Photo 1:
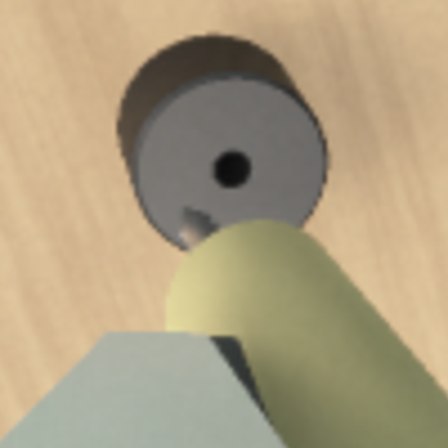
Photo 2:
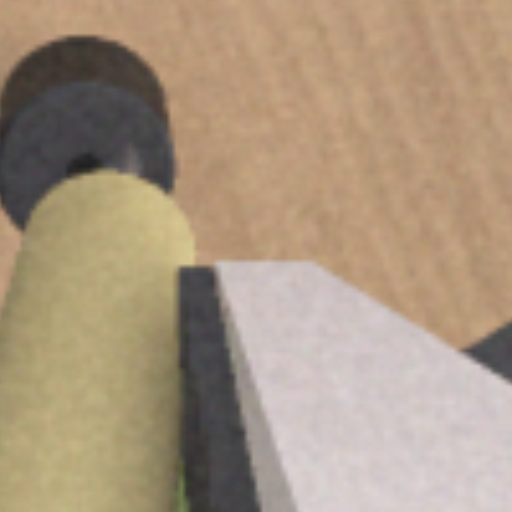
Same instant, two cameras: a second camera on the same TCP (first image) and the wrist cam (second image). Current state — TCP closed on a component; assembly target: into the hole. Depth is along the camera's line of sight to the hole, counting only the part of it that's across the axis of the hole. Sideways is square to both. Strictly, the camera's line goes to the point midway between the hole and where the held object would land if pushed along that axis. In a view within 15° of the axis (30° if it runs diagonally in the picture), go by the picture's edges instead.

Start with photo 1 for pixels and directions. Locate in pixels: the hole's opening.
(231, 169)

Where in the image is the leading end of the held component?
(184, 209)

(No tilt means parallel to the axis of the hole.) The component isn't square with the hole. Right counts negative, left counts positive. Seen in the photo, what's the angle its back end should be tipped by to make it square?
6.4°

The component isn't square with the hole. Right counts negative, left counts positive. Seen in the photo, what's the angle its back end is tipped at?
-6.4°

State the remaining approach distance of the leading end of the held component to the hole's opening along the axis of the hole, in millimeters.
1.2 mm

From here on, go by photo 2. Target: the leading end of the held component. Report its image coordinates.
(129, 146)

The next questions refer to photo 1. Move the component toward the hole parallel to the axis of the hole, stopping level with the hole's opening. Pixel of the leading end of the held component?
(182, 203)

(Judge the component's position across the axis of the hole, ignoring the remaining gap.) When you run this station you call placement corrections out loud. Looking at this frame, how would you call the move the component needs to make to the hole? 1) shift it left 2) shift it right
2

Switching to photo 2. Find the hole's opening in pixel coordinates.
(84, 171)

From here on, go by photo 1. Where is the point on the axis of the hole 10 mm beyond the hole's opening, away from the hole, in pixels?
(257, 223)

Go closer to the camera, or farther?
Closer.

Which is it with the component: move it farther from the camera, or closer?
Move it closer to the camera, 0.8 mm.

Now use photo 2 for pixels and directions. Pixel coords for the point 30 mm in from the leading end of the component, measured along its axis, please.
(84, 382)

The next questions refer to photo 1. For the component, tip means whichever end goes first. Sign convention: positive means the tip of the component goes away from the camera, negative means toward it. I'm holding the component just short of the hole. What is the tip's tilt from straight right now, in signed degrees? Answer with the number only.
-3.4

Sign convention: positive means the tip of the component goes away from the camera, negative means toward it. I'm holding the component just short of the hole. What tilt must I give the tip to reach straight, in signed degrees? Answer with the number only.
3.4

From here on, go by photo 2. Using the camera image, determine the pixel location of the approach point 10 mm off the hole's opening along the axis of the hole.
(87, 237)

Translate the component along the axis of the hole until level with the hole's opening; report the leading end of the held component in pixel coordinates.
(128, 138)

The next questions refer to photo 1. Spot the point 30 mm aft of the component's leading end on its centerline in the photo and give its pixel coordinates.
(330, 414)

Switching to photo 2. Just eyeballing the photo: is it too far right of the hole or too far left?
It's too far right.
